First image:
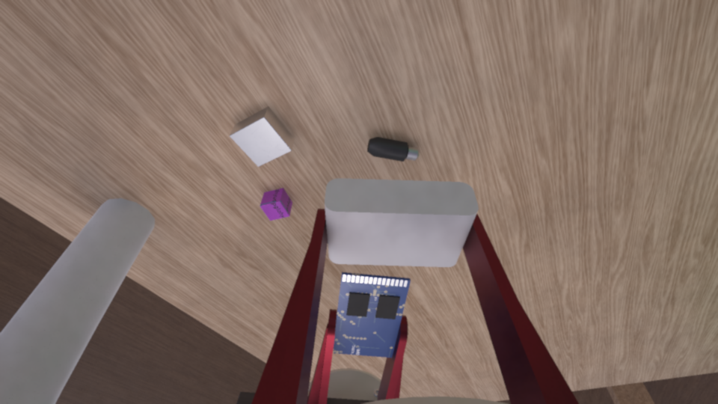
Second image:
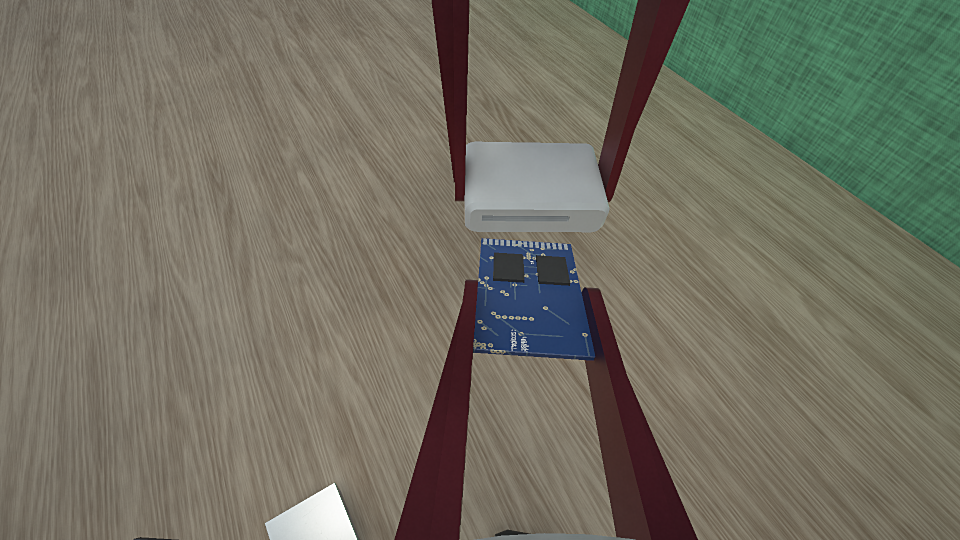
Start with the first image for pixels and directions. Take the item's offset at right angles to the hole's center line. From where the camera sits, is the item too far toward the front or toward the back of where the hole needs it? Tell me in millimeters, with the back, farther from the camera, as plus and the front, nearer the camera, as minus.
-3.0 mm
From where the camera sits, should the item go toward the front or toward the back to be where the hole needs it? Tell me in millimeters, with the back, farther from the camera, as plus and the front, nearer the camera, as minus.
+3.0 mm
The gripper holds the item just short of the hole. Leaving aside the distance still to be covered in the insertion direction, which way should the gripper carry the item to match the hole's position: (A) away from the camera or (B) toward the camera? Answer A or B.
A
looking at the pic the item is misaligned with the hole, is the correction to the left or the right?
to the right
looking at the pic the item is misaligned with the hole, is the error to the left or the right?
to the left
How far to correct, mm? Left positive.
-1.3 mm
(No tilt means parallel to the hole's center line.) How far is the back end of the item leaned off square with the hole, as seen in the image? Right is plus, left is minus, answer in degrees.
-3°
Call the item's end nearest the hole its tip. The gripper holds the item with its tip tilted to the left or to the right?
The tip is tilted to the right.
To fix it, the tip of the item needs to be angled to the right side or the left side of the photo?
It needs to be angled to the left side.
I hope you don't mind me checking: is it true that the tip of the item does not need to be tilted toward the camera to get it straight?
No
